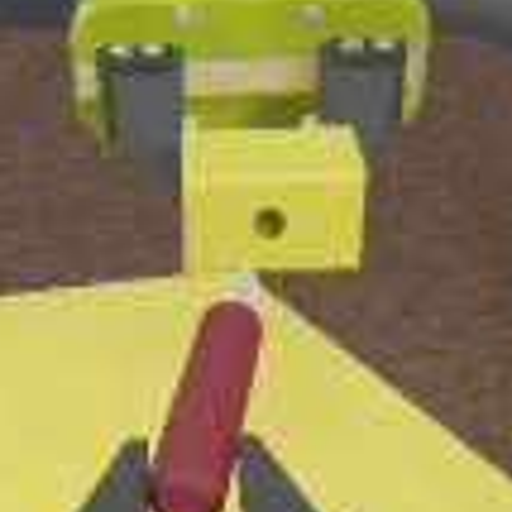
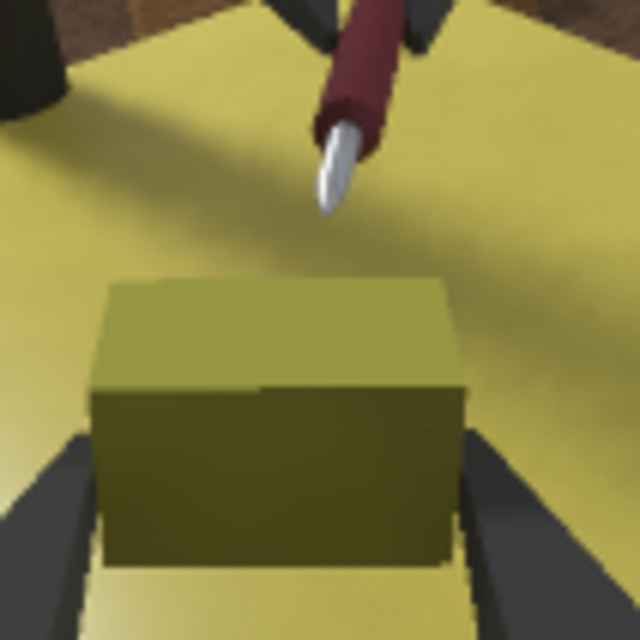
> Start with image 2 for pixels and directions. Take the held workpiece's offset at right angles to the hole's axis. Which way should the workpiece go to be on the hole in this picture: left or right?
left
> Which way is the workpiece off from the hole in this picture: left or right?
right
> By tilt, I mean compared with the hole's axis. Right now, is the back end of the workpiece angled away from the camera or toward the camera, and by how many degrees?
Toward the camera, 4 degrees
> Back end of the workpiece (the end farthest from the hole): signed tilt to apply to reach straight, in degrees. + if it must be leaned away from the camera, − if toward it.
4°
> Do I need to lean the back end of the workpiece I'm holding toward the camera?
No.
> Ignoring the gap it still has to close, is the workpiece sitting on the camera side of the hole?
Yes
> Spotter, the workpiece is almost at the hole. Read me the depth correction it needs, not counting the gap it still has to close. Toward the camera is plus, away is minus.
-4.9 mm
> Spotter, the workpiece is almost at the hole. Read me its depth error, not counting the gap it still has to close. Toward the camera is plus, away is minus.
+4.9 mm
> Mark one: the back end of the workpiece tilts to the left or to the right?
right
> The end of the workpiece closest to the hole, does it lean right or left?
It leans left.
